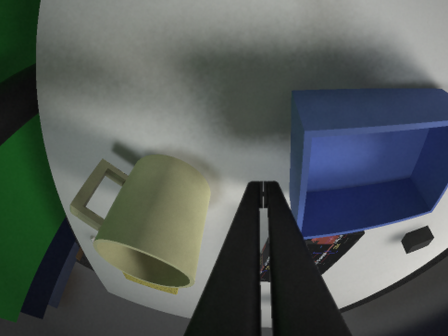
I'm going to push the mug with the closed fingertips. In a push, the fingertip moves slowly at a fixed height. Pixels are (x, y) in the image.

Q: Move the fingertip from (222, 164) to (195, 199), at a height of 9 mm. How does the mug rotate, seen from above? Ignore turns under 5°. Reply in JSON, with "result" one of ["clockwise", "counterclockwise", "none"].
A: {"result": "clockwise"}
